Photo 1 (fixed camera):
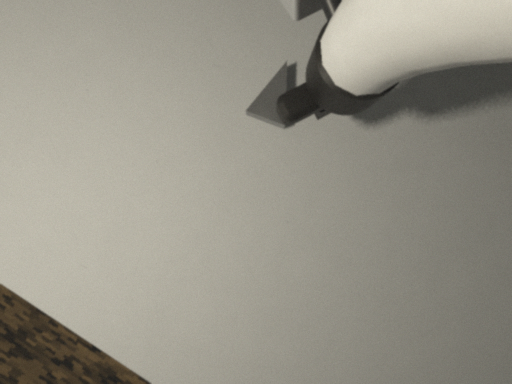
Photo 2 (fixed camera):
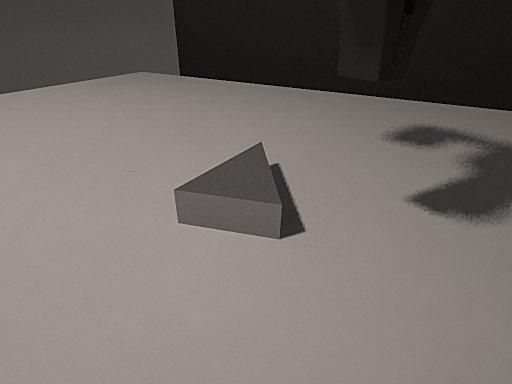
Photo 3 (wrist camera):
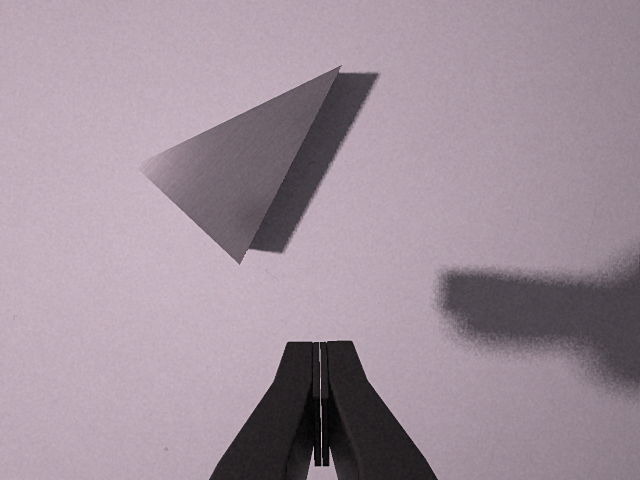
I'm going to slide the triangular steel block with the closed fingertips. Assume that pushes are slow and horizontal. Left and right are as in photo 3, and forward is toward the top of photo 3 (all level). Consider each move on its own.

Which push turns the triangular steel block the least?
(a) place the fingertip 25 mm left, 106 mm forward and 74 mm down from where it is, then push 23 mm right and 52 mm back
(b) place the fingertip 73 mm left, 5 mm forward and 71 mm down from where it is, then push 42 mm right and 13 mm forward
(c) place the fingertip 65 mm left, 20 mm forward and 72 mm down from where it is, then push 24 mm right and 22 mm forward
(c)

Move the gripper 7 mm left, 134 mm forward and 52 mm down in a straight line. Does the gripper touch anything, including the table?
No.

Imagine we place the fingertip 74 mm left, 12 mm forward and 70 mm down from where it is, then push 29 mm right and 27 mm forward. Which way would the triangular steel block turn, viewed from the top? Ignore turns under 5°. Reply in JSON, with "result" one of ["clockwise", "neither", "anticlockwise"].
{"result": "neither"}

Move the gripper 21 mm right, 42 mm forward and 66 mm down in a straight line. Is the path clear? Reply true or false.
true

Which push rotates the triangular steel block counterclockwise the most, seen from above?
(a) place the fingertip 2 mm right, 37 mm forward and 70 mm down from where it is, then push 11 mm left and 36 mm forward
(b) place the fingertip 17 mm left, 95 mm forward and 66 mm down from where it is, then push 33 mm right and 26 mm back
(a)

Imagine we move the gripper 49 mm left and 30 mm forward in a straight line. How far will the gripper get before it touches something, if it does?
All the way
